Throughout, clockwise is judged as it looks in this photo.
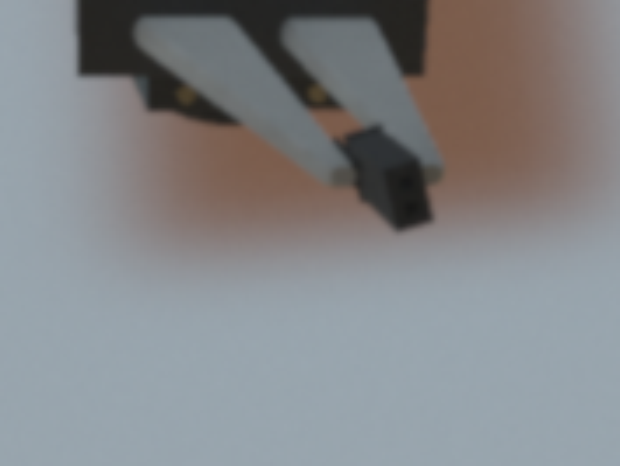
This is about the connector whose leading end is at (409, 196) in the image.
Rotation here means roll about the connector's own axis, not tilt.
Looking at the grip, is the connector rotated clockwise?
No
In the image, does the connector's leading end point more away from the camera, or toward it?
Toward
